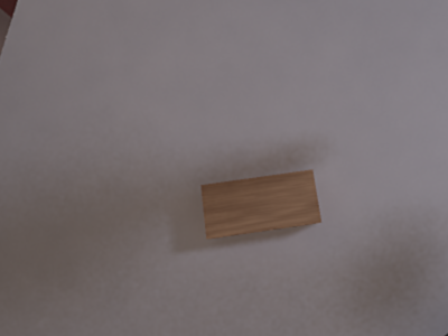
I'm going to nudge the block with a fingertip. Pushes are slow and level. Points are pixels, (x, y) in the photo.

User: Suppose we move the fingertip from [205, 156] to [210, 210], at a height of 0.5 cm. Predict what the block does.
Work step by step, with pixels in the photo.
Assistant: In the photo, it goes mostly down.
The center of mass is at [261, 204].
The push's line passes left of the center of mass.
Pushing down, left of the center of mass, turns it counterclockwise.
Answer: It slides, and turns counterclockwise by about 25° (seen from above).
